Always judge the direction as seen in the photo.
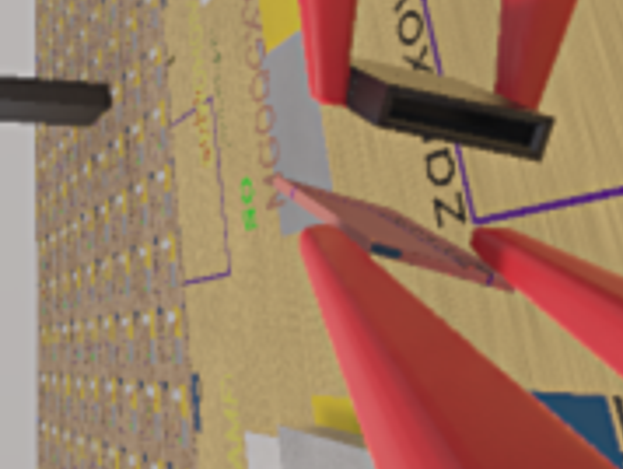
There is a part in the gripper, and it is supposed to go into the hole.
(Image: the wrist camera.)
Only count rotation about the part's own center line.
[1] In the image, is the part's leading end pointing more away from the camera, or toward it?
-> away

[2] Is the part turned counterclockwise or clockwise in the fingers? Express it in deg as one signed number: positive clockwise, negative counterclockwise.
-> 16
